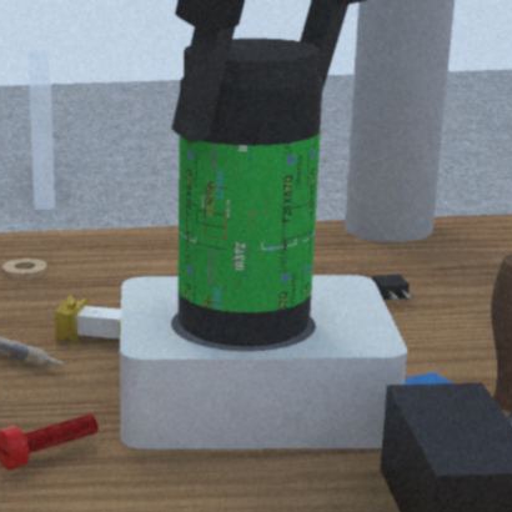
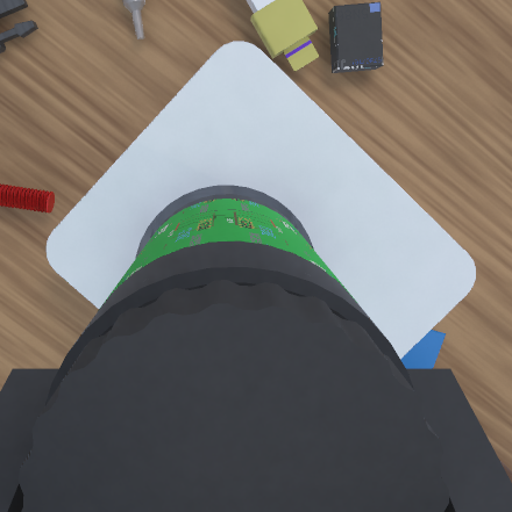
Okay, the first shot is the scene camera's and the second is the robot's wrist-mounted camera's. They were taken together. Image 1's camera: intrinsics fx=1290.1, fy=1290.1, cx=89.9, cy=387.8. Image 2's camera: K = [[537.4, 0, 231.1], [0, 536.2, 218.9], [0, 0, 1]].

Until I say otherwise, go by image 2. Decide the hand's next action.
It's lined up and straight, so slide it straight in.
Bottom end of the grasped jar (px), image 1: [243, 323]
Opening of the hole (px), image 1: [242, 323]
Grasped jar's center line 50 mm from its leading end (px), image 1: [246, 223]
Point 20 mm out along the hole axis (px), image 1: [244, 284]
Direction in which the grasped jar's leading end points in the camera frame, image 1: [0.02, 0.91, 0.41]
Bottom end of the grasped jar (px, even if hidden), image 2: [226, 276]
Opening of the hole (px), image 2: [225, 276]
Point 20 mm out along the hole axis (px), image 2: [226, 291]
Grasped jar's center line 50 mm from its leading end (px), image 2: [228, 320]
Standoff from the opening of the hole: 0 mm
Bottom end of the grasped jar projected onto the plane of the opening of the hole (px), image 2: [226, 276]
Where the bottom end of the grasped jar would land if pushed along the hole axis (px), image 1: [243, 323]
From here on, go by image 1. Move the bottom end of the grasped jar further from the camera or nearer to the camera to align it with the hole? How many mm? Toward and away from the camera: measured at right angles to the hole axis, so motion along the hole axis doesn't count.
0 mm
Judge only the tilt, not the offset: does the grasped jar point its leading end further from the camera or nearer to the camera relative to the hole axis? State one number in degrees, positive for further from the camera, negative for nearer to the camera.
0
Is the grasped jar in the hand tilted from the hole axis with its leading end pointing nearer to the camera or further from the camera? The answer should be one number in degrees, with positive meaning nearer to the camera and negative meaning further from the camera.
0
